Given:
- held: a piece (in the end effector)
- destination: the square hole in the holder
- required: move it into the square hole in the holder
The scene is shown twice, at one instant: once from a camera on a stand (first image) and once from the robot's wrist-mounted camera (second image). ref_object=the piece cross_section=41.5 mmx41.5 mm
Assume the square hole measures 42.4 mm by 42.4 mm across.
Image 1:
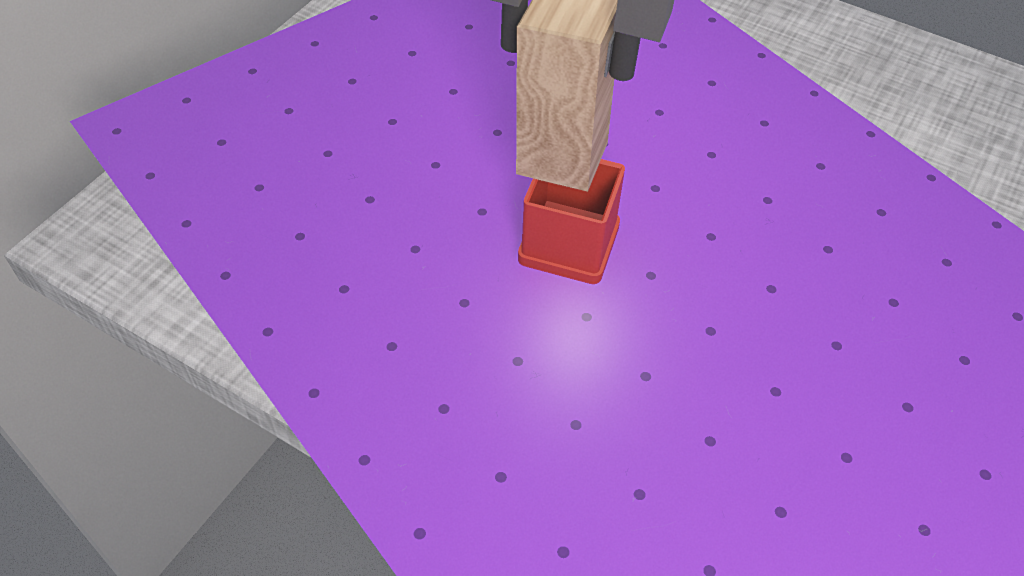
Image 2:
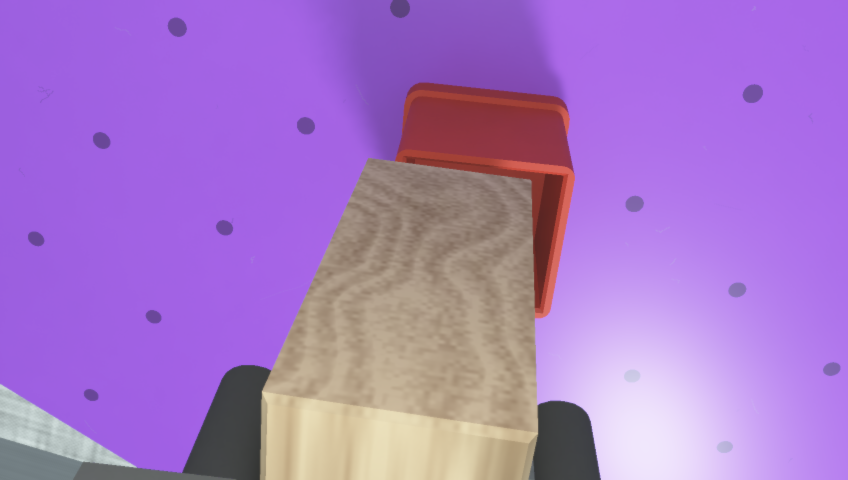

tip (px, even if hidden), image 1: (562, 159)
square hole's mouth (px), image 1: (575, 183)
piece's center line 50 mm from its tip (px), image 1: (566, 90)
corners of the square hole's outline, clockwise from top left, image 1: (550, 150), (620, 167), (601, 219), (528, 200)
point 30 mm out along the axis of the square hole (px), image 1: (579, 146)
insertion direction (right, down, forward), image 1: [-0.02, 0.60, 0.80]
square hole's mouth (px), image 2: (475, 237)
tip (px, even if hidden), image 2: (440, 239)
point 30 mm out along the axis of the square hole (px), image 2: (473, 293)
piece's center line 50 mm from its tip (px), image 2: (420, 343)
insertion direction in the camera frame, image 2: [0.08, -0.47, 0.88]
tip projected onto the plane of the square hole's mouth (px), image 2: (443, 219)
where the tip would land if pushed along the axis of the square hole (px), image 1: (561, 174)
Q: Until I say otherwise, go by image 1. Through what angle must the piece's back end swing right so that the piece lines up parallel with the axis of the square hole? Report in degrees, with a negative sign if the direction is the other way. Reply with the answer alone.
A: 1.3
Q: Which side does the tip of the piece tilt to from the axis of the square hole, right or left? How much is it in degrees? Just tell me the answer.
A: right, 1.3°
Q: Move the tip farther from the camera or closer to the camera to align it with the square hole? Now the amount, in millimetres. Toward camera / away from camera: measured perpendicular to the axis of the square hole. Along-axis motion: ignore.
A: closer, 6.5 mm
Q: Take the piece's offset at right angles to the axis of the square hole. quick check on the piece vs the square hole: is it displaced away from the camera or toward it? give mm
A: away from the camera, 6.5 mm
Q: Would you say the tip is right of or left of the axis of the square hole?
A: left
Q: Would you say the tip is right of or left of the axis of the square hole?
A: left
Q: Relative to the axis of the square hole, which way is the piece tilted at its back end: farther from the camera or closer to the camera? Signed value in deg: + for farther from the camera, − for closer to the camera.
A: 1.5
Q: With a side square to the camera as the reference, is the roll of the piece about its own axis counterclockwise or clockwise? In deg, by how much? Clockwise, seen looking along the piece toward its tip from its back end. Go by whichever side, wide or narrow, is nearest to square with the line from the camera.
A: clockwise, 14.8°
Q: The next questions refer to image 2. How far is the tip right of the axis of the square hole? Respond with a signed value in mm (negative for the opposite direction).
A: -9.5
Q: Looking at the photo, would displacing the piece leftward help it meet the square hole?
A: No
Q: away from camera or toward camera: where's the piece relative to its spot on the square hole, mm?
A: toward camera, 4.9 mm
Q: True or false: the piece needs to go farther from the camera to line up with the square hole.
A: True
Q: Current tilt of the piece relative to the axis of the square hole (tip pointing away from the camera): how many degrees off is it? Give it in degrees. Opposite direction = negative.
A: 1.3
